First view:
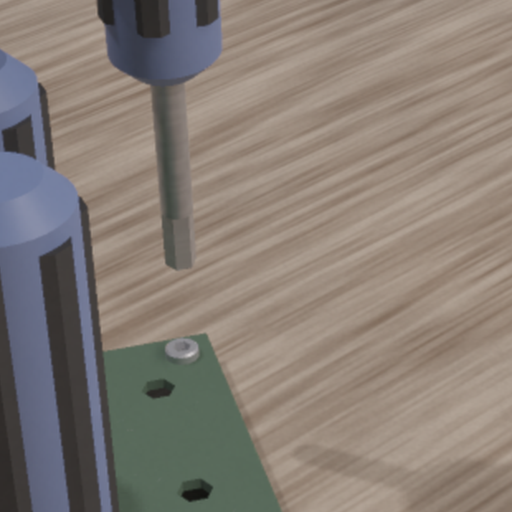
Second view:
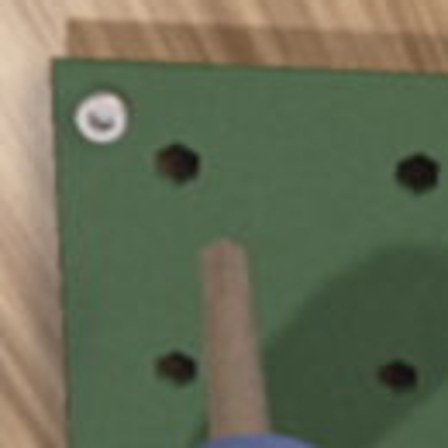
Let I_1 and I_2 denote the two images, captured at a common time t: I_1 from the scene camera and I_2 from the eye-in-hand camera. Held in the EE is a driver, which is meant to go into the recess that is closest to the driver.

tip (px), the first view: [180, 262]
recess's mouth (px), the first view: [158, 388]
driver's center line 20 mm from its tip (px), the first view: [172, 154]
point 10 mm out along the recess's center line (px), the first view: [154, 338]
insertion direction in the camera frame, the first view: [0.06, 0.86, 0.50]
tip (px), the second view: [221, 259]
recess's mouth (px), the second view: [176, 165]
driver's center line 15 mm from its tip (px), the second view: [231, 348]
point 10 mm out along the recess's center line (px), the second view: [170, 208]
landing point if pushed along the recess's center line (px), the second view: [232, 133]
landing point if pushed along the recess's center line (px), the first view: [191, 405]

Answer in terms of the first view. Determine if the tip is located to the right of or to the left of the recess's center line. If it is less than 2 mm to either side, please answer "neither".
right

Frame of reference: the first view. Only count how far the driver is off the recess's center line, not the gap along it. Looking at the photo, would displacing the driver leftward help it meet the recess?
Yes

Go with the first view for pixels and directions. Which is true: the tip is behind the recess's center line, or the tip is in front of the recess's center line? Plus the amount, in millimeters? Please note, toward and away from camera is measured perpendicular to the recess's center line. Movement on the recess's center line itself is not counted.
in front, 5.2 mm

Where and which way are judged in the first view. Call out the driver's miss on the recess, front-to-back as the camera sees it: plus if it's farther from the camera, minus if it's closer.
-5.2 mm

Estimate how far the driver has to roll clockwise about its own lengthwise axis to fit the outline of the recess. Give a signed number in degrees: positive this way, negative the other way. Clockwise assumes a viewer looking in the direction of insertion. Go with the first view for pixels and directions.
+2

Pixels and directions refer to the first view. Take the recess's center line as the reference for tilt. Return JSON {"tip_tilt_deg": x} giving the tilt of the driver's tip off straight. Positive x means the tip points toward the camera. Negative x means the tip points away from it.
{"tip_tilt_deg": -6}
